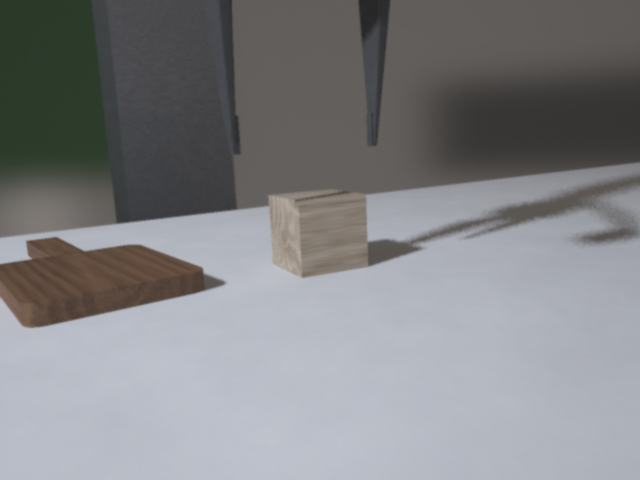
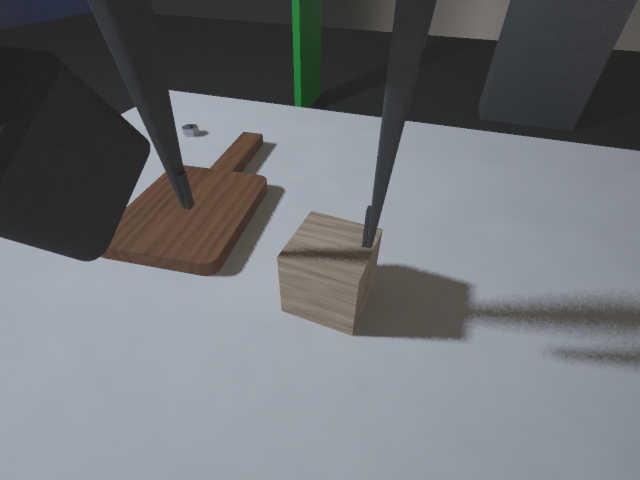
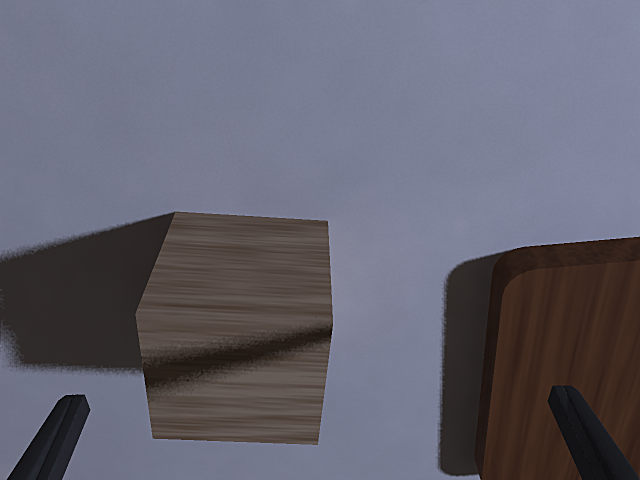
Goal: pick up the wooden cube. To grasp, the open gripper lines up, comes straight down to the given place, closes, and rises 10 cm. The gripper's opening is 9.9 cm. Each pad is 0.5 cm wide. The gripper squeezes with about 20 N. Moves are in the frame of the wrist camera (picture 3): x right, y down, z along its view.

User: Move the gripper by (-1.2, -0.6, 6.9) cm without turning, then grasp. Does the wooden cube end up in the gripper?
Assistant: Yes.
